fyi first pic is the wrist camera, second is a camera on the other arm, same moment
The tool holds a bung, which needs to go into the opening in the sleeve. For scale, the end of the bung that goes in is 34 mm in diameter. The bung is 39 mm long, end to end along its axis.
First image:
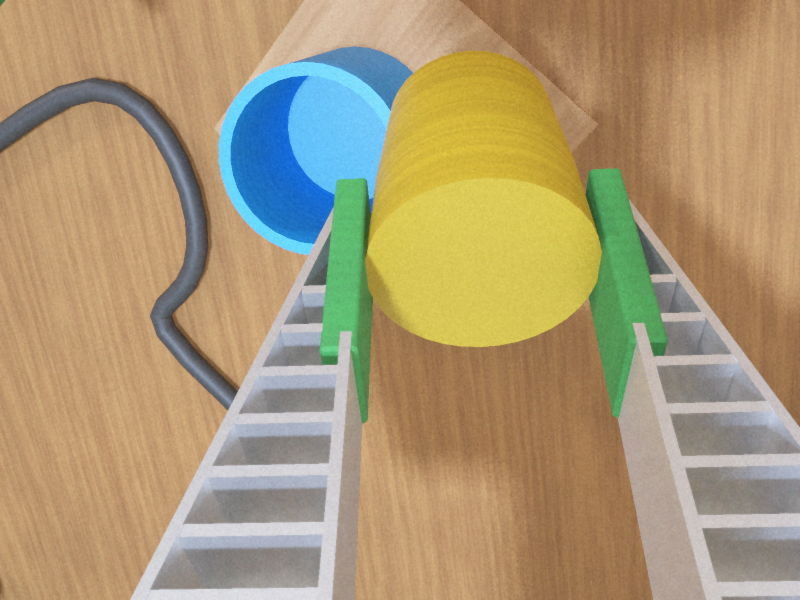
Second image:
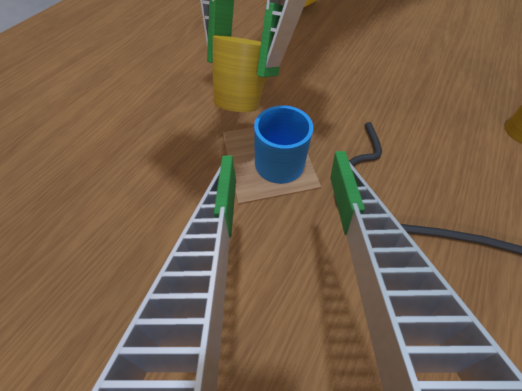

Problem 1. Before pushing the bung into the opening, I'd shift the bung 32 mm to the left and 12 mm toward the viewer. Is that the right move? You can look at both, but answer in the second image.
Not yet. That move goes the wrong way. Swing the bung's rear end 8° to the left and 26° toward the viewer, pivoting on its leading end. Shift the bung 32 mm to the right and 12 mm toward the viewer. Then guide it straight in.
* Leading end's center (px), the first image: (469, 123)
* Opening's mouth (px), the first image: (310, 162)
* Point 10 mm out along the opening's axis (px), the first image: (296, 173)
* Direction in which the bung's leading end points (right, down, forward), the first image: [0.01, -0.72, 0.69]
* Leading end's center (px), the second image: (236, 105)
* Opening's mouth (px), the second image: (283, 125)
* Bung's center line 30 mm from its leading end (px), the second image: (241, 56)
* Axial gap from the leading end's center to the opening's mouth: 7 mm
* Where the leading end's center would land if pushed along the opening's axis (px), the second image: (236, 113)
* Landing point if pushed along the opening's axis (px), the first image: (473, 117)
